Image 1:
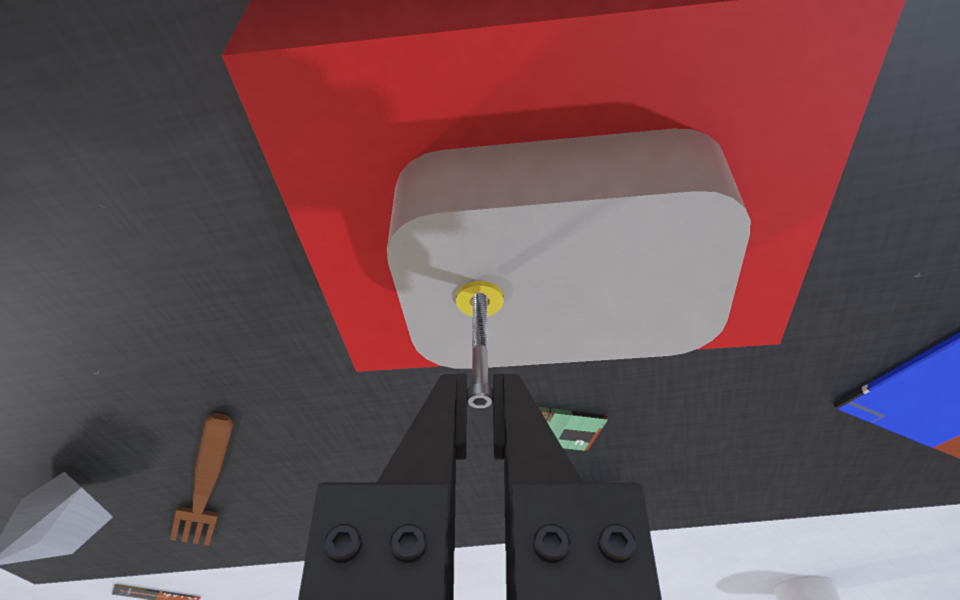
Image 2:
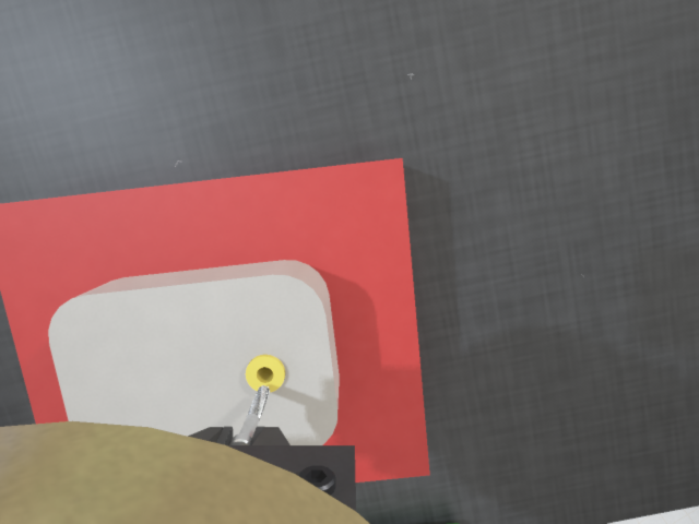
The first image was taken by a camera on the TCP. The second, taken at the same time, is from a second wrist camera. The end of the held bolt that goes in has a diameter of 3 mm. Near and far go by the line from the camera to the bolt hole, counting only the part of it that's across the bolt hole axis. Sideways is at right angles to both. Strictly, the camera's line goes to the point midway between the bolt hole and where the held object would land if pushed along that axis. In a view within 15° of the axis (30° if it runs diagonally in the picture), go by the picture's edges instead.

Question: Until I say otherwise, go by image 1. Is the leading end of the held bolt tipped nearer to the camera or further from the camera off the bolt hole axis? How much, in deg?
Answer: 0°
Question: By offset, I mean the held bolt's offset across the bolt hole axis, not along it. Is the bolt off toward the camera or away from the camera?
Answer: toward the camera
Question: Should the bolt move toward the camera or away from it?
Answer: away
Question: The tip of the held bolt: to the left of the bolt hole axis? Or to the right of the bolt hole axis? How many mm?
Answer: 0 mm
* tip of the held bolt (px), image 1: (479, 297)
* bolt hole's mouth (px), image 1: (479, 301)
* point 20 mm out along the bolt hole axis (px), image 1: (479, 384)
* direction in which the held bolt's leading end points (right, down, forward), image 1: [0.00, -0.75, 0.66]
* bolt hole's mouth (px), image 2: (264, 375)
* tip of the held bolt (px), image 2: (264, 390)
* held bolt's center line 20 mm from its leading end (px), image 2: (245, 438)
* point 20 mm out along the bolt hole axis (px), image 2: (246, 418)
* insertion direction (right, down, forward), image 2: [0.00, -0.19, 0.98]
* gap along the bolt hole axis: 2 mm
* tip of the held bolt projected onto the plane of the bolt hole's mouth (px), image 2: (265, 387)
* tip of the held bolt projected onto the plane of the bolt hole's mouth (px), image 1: (479, 290)
